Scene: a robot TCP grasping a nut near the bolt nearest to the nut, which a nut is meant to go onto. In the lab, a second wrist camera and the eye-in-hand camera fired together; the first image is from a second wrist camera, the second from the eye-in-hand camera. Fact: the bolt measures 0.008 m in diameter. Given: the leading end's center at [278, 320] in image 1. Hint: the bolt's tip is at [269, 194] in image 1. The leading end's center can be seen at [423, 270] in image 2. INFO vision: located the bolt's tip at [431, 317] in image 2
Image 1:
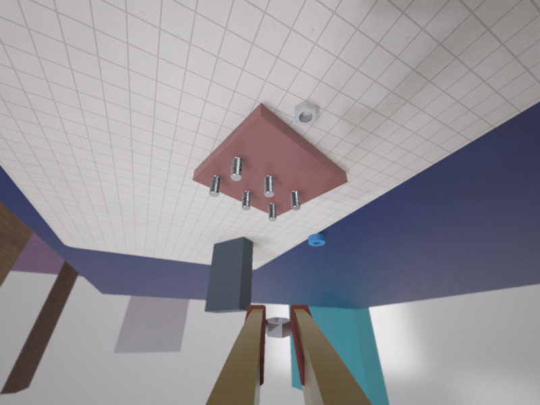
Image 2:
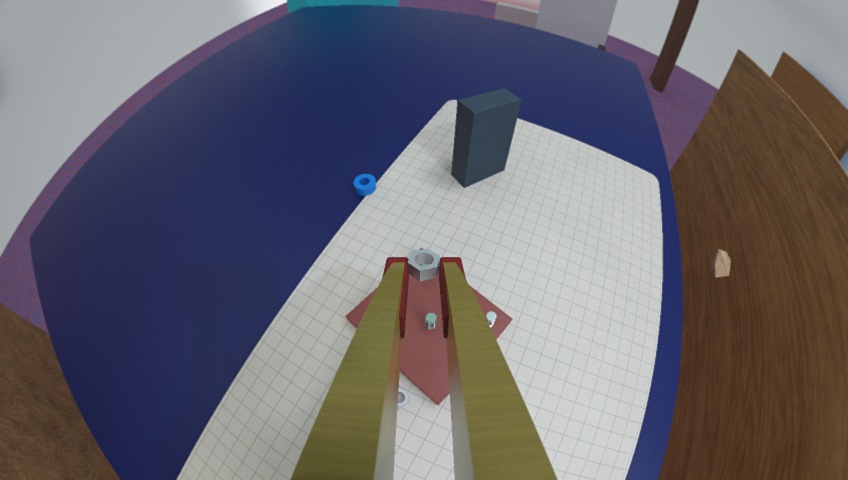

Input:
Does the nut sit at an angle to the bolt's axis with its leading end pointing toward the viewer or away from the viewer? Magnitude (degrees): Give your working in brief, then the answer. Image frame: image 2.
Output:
Leading end at [423, 270]
10 mm back along its center line: [424, 253]
If it were straight, that would be at [423, 259]
The difference has a component of 6.0 px away from the viewer
At about 2.01 px/mm, that's 6.0 / 2.01 = 3.0 mm
Its tail end leans asin(3.0 / 10) = 17° that way, so its leading end points toward the viewer
=> toward, 17°
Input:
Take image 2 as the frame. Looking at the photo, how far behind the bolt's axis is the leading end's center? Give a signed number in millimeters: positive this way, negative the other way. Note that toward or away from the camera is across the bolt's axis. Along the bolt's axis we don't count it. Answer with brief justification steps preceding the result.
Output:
Image 2: leading end at [423, 270], bolt at [431, 317]
Image 1: leading end at [278, 320], bolt at [269, 194]
Let g be the gap along the axis, d the offset away from image 2's camera, and s the offset to the right in image 2
s ≈ -4.9 mm
In image 2 it looks 21.1 mm out along the axis: 0.34 g + 0.94 d + 0.03 s = 21.1
In image 1 it looks 68.9 mm out along the axis: 0.83 g + 0.55 d - 0.02 s = 68.9
Solving: g = 89.3 mm, d = -9.7 mm
=> -9.7
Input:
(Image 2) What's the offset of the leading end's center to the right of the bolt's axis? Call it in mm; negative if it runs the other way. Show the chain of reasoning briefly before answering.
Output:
Leading end at [423, 270], bolt at [431, 317]
Gap along the axis ≈ 88.5 mm
Pushed straight on, it lands at [423, 329]
Its miss has a component of 6.9 px to the left
Scale that way ≈ 1.41 px/mm
Offset = 6.9 / 1.41 = 4.9 mm
=> -4.9
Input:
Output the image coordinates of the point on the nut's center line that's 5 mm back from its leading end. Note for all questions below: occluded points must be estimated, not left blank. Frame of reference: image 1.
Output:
[278, 330]
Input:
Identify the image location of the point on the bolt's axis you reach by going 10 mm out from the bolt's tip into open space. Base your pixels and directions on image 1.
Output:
[269, 205]
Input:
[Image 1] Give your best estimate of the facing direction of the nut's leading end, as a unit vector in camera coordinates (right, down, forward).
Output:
[0.01, -0.97, 0.25]
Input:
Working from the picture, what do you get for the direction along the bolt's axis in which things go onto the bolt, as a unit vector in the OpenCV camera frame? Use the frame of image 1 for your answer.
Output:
[0.00, -0.85, 0.52]
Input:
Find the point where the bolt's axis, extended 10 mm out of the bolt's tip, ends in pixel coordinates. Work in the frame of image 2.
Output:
[431, 312]
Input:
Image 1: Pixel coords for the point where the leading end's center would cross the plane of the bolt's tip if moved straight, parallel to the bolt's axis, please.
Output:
[276, 188]
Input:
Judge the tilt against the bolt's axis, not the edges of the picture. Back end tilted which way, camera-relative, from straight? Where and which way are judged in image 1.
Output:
Away from the camera.
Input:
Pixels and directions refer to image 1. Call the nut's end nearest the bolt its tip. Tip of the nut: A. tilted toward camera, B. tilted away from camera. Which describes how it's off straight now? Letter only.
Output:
A
